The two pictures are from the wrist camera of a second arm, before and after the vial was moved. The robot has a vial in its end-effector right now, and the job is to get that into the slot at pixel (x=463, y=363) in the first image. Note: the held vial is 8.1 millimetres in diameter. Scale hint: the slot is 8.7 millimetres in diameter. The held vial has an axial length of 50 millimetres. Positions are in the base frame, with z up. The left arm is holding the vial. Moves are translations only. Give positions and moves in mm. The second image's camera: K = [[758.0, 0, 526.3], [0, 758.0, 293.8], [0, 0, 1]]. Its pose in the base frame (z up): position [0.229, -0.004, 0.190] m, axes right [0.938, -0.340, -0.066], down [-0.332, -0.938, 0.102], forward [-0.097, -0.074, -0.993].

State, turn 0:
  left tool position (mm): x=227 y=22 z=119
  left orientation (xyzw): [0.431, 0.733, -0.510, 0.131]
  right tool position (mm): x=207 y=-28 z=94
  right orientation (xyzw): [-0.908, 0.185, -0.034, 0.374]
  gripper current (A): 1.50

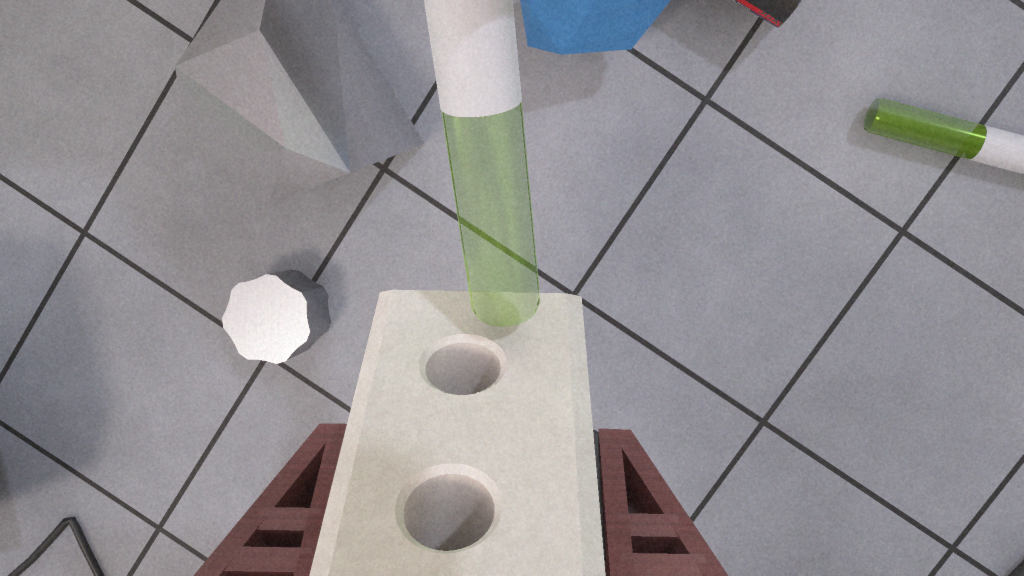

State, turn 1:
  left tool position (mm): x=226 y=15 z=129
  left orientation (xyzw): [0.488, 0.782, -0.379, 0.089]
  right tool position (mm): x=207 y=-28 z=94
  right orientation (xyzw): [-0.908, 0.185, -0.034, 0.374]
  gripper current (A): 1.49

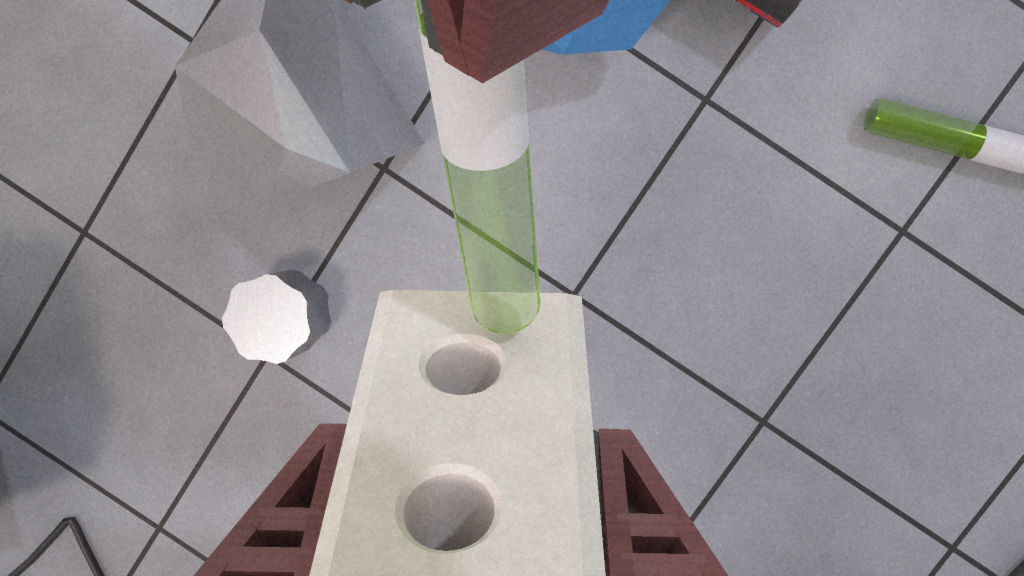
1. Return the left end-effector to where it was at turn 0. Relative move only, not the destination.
x=1 y=7 z=-10

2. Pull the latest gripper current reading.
1.49 A
